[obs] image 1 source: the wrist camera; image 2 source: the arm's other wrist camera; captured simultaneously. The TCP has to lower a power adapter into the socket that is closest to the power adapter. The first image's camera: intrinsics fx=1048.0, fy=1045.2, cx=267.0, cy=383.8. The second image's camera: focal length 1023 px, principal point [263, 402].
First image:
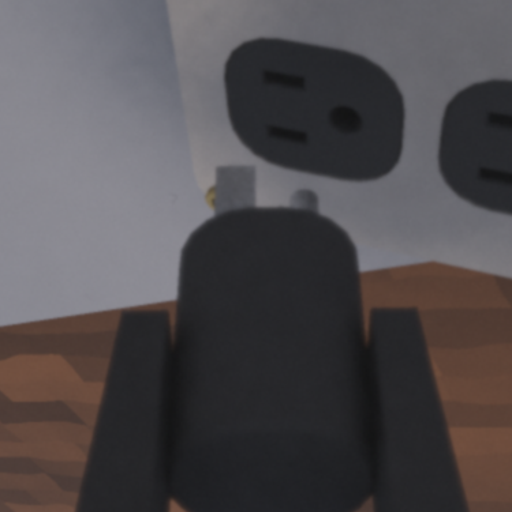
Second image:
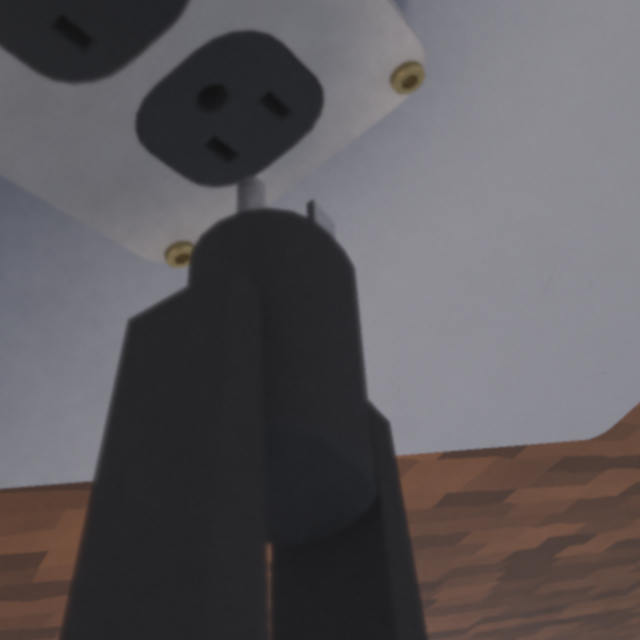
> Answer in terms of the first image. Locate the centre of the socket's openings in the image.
[313, 114]
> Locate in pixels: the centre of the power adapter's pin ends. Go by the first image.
[268, 199]
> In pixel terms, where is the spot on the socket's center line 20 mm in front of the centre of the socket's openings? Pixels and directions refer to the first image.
[277, 195]
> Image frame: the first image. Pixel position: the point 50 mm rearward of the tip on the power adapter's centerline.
[270, 435]
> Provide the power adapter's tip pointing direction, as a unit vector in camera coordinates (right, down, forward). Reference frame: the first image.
[-0.01, -0.75, 0.66]
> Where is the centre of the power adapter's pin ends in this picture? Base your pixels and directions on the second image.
[271, 210]
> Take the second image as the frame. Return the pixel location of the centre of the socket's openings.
[232, 115]
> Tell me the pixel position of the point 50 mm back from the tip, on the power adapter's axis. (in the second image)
[276, 441]
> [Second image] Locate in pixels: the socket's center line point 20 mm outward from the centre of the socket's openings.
[269, 195]
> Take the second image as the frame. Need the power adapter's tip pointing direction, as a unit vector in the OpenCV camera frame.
[-0.01, -0.75, 0.66]
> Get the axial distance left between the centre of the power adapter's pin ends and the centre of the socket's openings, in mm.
22 mm
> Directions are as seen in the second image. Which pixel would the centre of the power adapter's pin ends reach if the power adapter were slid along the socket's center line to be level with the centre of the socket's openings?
[231, 120]
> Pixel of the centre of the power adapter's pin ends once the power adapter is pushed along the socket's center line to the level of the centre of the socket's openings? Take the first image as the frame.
[308, 109]
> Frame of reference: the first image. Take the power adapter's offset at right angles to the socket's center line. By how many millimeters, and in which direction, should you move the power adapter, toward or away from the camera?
1 mm away from the camera
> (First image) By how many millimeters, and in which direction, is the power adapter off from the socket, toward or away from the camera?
1 mm toward the camera
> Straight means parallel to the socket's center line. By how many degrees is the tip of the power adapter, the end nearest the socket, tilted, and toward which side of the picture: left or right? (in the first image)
15° to the left
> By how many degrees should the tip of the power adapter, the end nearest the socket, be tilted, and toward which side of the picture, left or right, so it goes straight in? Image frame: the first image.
15° to the right
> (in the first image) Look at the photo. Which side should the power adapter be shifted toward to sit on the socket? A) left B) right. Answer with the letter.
B
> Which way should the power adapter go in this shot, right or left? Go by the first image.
It should go right.
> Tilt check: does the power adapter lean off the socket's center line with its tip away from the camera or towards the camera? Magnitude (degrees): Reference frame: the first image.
away, 15°
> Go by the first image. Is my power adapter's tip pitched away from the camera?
Yes.
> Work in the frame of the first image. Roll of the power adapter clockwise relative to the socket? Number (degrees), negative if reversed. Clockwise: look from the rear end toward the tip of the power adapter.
+1
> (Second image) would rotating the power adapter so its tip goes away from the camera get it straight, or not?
no
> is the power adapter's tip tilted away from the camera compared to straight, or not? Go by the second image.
yes
